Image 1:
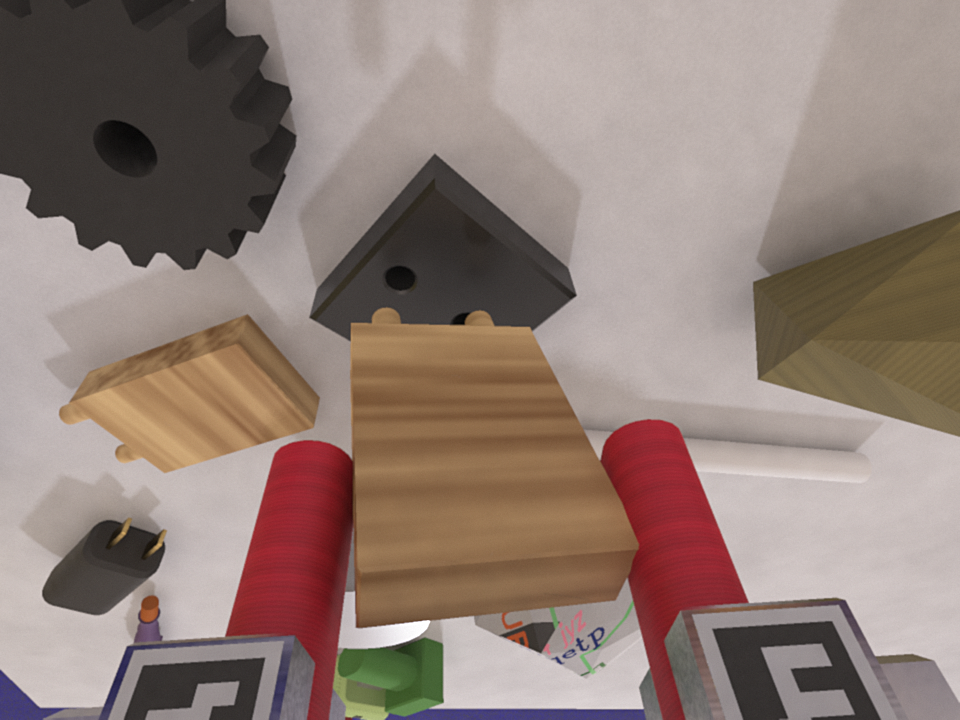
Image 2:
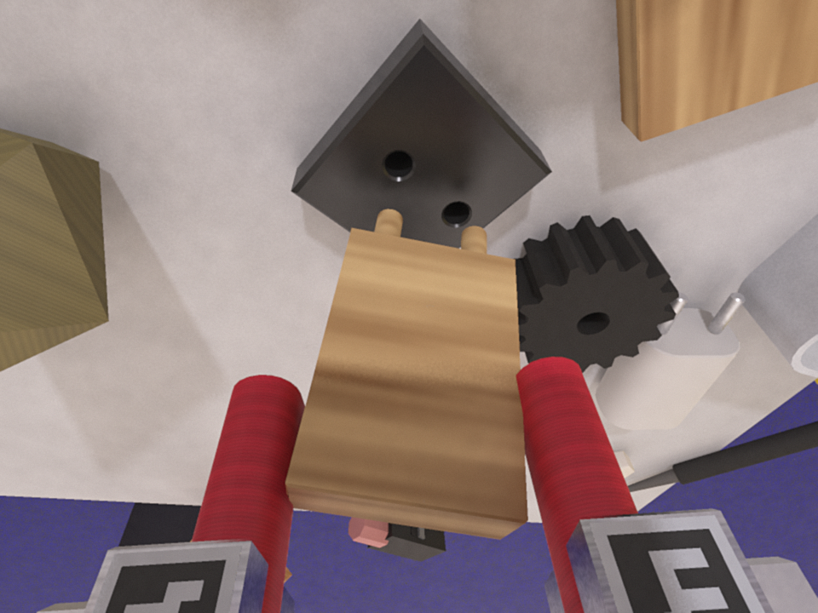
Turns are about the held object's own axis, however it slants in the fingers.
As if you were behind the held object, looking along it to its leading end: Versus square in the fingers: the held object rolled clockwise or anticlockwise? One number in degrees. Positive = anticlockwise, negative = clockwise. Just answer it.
-11
